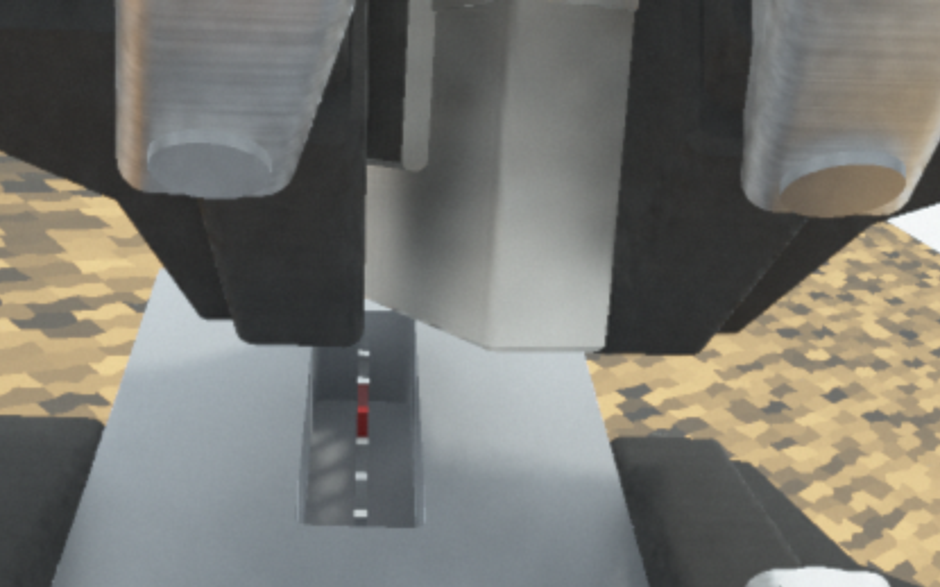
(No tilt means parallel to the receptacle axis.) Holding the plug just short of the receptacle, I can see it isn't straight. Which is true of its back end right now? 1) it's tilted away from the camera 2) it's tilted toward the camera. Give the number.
1

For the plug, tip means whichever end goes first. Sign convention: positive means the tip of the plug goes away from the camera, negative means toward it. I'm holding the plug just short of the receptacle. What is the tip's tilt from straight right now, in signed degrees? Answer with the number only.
-16

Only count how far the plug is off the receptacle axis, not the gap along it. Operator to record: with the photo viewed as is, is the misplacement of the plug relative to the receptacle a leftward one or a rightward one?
Rightward

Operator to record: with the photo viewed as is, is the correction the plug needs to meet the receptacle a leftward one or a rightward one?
Leftward
